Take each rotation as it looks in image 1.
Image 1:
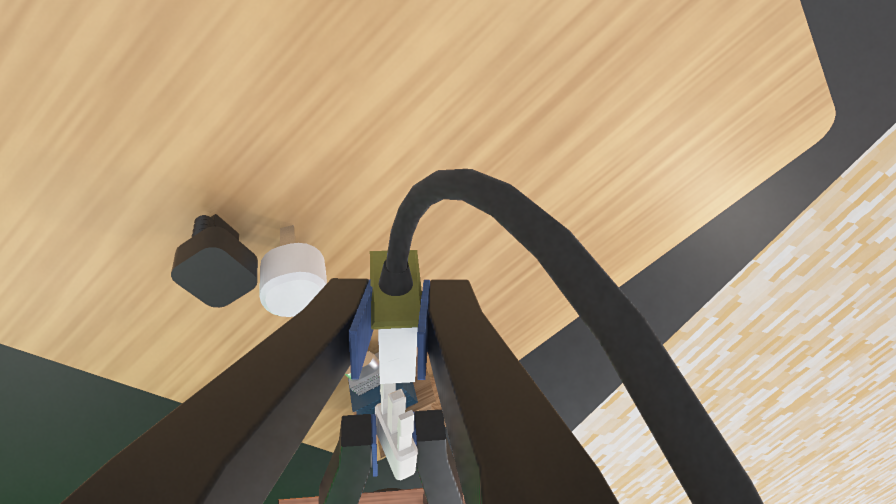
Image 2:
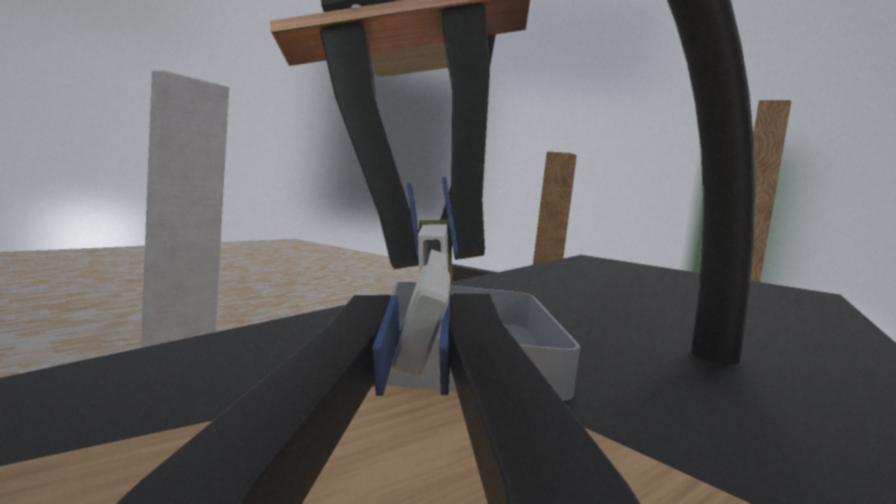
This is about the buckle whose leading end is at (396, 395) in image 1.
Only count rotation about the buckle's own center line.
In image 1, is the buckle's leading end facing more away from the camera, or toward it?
toward

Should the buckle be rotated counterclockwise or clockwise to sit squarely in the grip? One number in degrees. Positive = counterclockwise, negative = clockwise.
-20.5
